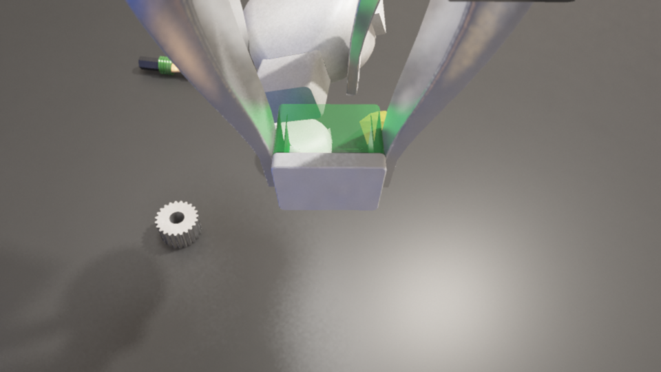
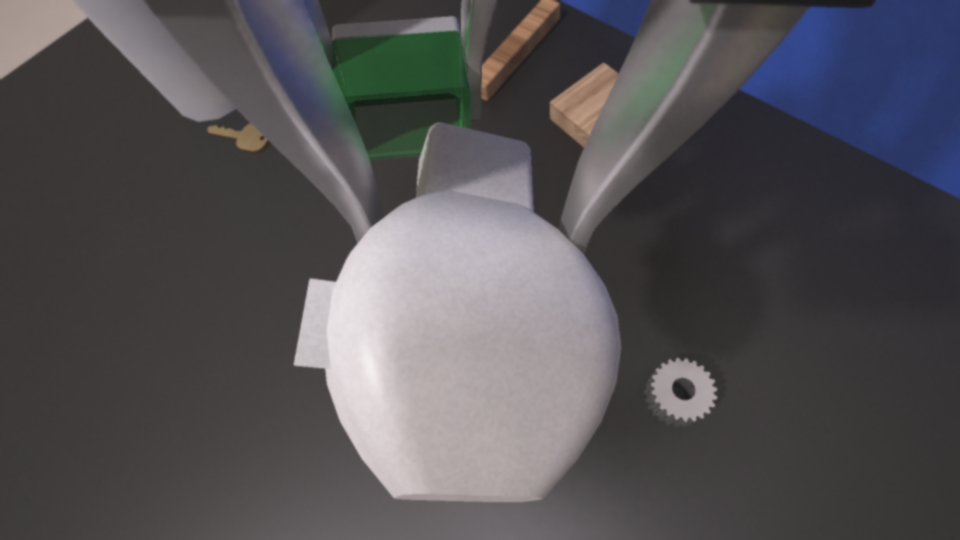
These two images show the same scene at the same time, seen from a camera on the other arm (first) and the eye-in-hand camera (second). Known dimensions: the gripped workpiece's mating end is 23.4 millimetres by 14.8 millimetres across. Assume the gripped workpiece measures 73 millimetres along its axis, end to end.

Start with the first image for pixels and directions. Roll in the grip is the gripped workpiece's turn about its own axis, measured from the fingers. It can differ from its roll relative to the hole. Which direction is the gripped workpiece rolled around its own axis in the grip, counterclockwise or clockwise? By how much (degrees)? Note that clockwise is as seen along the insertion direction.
clockwise, 17 deg

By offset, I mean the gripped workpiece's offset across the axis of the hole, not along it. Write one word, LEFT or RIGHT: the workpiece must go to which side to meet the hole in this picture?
RIGHT

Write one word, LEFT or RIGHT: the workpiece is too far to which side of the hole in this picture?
LEFT

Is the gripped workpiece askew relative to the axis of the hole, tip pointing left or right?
left

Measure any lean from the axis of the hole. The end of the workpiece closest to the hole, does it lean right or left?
It leans left.

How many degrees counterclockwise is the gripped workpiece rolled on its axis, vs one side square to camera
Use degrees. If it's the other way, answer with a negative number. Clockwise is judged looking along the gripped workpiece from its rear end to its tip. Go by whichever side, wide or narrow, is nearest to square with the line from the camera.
-35

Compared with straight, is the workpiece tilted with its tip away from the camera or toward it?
It's tilted with its tip away from the camera.

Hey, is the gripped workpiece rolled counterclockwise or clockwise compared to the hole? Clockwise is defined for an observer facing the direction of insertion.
clockwise

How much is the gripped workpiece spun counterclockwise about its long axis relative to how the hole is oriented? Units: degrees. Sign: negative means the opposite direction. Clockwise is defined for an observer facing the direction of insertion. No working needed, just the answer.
-17
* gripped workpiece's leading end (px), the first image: [285, 106]
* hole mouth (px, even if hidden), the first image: [329, 129]
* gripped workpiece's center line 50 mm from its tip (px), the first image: [311, 23]
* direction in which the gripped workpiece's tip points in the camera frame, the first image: [-0.14, 0.82, -0.55]
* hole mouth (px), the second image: [406, 127]
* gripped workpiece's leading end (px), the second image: [473, 152]
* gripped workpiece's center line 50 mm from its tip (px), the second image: [470, 362]
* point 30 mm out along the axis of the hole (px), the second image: [416, 234]
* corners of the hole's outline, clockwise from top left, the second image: [342, 103], [462, 93], [462, 147], [357, 156]
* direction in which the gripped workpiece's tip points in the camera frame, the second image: [0.01, -0.88, 0.47]
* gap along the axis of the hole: 10.1 mm
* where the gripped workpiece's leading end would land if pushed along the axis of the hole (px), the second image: [468, 119]
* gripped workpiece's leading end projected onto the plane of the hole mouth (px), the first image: [283, 128]

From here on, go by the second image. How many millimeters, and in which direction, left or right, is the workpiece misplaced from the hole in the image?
14.8 mm, right

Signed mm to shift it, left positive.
14.8 mm
